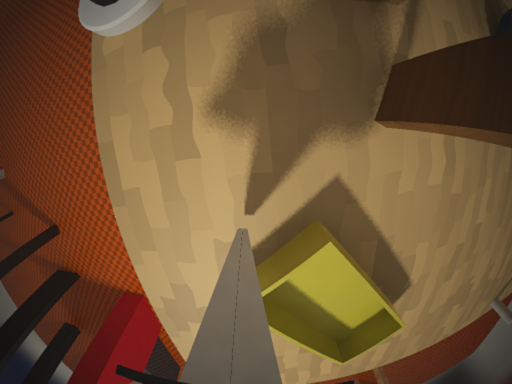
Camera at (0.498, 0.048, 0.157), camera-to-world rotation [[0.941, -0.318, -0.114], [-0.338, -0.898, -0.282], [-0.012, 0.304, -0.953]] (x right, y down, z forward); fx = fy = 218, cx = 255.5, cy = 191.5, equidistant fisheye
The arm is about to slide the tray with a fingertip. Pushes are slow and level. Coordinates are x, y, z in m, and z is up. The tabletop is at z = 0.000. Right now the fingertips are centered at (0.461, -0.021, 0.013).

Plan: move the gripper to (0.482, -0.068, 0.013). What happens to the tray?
It slides along with almost no turn.
